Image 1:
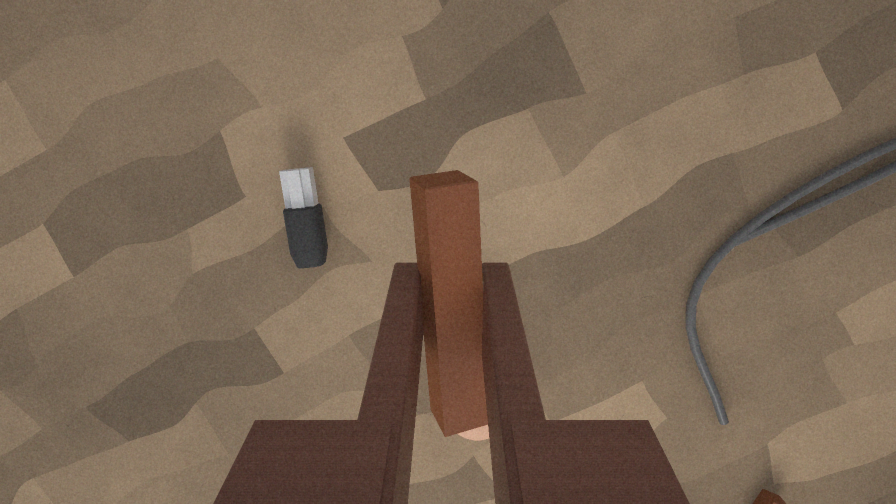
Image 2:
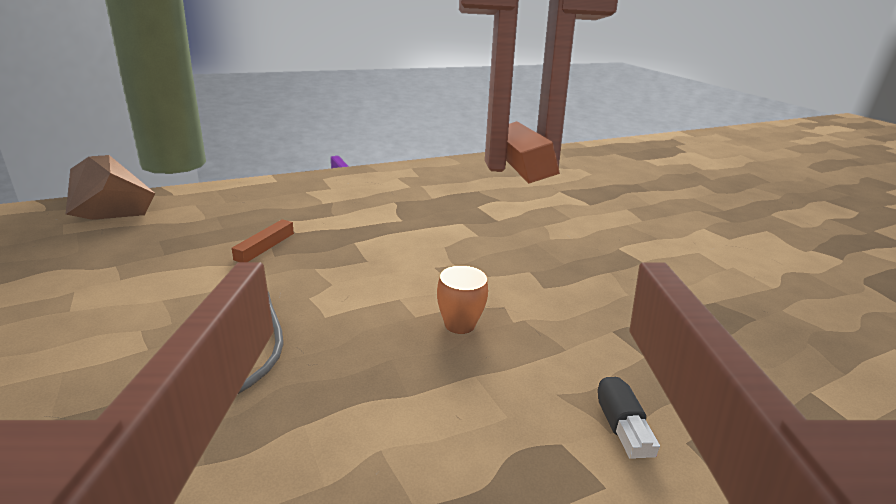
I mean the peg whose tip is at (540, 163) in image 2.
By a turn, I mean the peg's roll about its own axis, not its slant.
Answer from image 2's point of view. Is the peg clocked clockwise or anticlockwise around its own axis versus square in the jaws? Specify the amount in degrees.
anticlockwise, 20°

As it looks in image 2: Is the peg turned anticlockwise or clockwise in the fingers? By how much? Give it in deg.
anticlockwise, 20°
